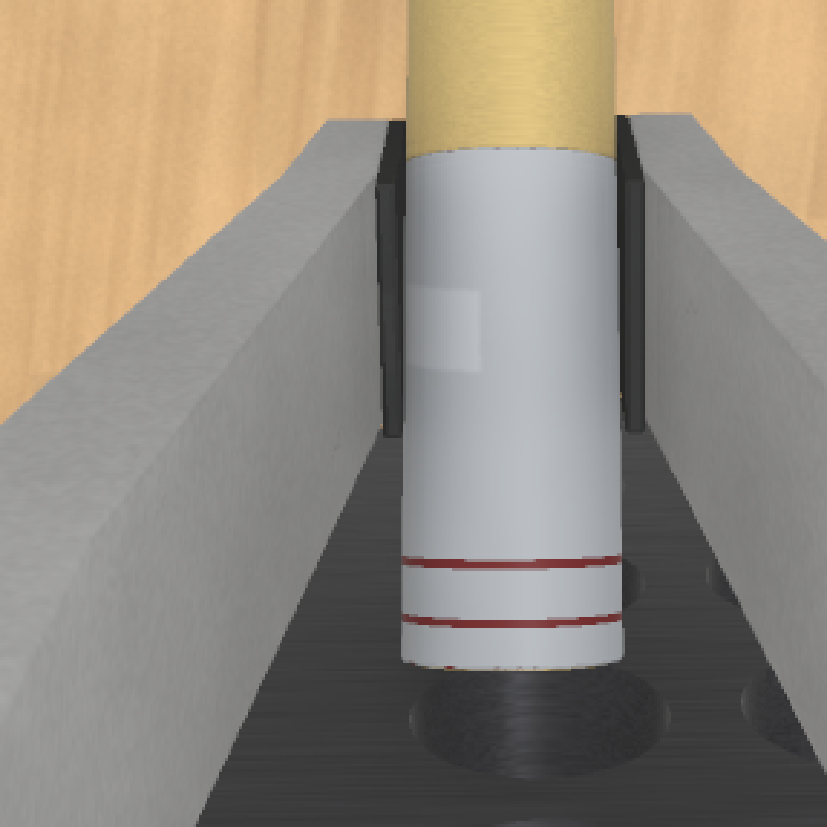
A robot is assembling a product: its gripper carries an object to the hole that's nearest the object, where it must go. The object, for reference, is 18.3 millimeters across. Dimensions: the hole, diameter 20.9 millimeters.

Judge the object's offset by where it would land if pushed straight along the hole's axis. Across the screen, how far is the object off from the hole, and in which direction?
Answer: 2.2 mm to the left
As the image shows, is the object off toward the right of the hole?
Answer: No
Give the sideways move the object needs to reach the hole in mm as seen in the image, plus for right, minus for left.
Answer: +2.2 mm
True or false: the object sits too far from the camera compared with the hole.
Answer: True
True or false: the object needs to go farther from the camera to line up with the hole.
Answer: False
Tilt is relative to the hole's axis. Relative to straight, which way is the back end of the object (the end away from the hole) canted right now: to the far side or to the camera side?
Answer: Far side
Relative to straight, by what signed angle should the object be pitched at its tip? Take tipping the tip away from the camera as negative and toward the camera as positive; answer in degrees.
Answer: -19°
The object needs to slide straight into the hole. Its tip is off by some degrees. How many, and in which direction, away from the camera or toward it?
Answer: 19 degrees, toward the camera.
